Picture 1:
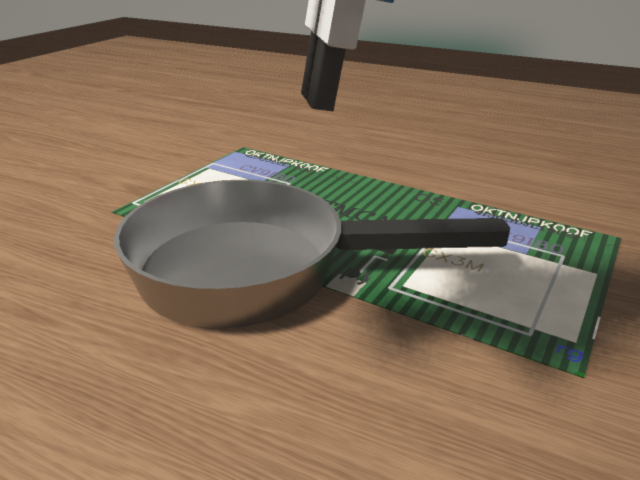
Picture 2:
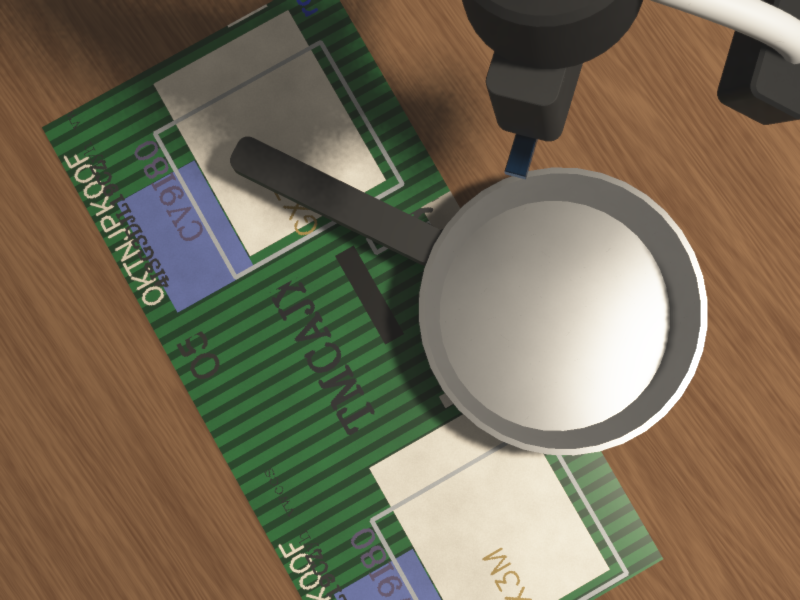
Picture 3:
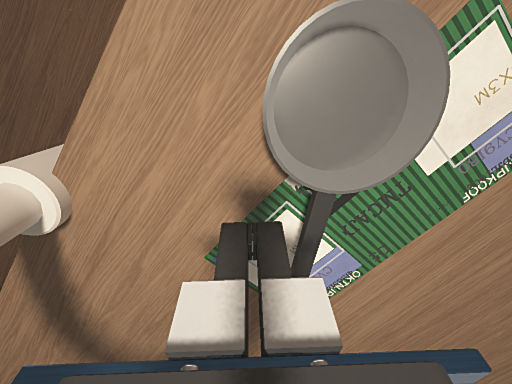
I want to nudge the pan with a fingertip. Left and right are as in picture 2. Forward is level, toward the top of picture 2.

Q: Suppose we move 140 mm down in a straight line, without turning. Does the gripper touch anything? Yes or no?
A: No
